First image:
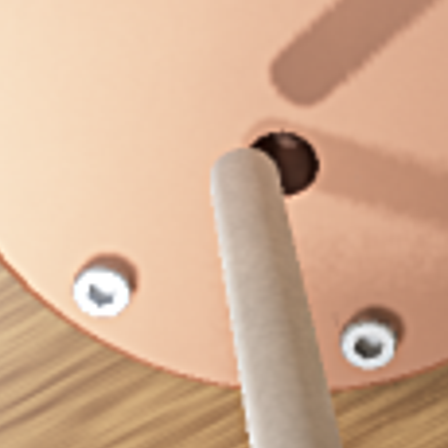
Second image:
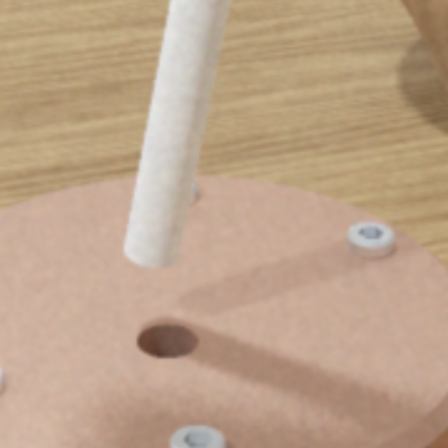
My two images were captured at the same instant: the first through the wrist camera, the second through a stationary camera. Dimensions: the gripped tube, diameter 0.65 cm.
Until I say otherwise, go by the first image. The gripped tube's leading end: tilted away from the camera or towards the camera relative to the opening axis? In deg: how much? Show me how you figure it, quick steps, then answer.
If it were straight, the gripped tube would be seen about 29° from end-on
It's seen about 26° from end-on
Its tail end leans 29 - 26 = 3° towards the camera, so its leading end points away from the camera
So: 3° away
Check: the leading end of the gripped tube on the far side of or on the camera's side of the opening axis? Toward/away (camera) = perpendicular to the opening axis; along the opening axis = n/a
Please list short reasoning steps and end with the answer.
The first image: leading end at [244, 178], opening at [281, 164]
The second image: leading end at [151, 253], opening at [167, 341]
Let g be the gap along the axis, d the offset away from the first image's camera, and s the offset to the right in the first image
s ≈ -3.4 mm
In the first image it looks 1.8 mm out along the axis: 0.48 g + 0.88 d + 0.02 s = 1.8
In the second image it looks 10.2 mm out along the axis: 0.84 g - 0.5 d - 0.21 s = 10.2
Solving: g = 9.5 mm, d = -3.0 mm
So: camera's side
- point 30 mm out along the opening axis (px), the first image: [261, 333]
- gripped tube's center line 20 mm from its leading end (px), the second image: [180, 102]
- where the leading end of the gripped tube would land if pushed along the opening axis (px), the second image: [151, 321]
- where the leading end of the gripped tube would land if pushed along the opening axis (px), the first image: [251, 132]
